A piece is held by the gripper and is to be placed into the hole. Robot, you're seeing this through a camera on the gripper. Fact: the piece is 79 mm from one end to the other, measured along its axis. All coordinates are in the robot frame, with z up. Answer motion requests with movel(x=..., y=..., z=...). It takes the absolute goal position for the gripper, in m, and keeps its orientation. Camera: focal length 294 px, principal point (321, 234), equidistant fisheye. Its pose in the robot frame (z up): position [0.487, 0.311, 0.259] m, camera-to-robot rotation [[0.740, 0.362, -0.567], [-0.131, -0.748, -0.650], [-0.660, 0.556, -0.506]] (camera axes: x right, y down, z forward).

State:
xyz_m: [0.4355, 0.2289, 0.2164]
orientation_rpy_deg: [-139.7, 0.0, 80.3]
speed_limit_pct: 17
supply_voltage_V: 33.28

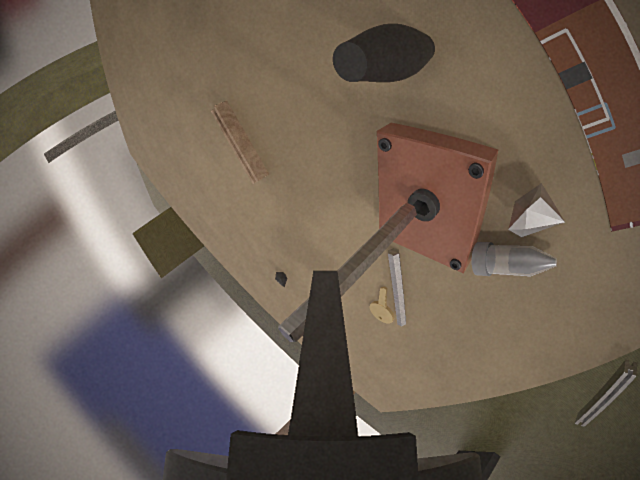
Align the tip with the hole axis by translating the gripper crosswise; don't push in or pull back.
movel(x=0.4386, y=0.2274, z=0.2164)
